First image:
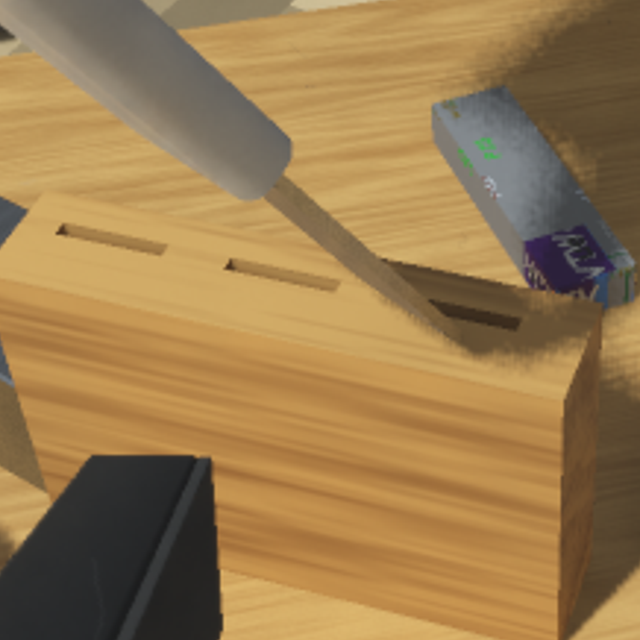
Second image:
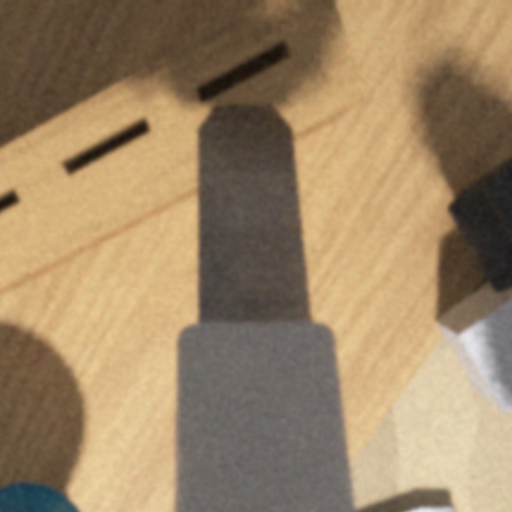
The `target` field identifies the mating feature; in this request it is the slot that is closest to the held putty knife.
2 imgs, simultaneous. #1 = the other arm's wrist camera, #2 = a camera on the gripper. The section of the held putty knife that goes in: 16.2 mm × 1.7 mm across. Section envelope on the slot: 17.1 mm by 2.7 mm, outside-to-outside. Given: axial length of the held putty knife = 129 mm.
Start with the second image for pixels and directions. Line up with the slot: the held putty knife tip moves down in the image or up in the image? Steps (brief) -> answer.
Tip at (243, 107), slot at (242, 72)
Gap along the axis ≈ 1.6 mm
Pushed straight in, it lands at (243, 108)
Its miss has a component of 36.3 px down in the image
Scale that way ≈ 6.66 px/mm
Offset = 36.3 / 6.66 = 5.5 mm
Final answer: Up

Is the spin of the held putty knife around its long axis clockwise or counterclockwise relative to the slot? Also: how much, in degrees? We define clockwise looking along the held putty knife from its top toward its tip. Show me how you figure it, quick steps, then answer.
Across its tip, its midline runs from (214, 108) to (272, 107)
Matched to the slot, that would run from (217, 120) to (270, 94)
So it's rolled about 25° clockwise
Final answer: 25° clockwise

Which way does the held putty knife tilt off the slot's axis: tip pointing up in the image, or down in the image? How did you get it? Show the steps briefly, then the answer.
Tip at (243, 107)
50 mm back along its center line: (253, 294)
If it were straight, that would be at (245, 72)
The difference has a component of 220.5 px down in the image
At about 8.2 px/mm, that's 220.5 / 8.2 = 26.9 mm
Its top leans asin(26.9 / 50) = 33° that way, so its tip points up in the image
Final answer: Up

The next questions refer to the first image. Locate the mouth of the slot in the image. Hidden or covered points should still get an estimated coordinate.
(461, 312)

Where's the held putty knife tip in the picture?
(434, 324)

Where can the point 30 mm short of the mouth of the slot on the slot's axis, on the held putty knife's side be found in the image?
(454, 138)

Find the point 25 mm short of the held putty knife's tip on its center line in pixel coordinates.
(356, 258)

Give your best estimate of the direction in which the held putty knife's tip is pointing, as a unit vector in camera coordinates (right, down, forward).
[0.35, 0.26, 0.90]

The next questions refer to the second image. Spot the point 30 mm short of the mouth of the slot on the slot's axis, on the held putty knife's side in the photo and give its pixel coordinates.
(243, 46)

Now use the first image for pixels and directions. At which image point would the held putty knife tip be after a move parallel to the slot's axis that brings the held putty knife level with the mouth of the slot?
(434, 333)
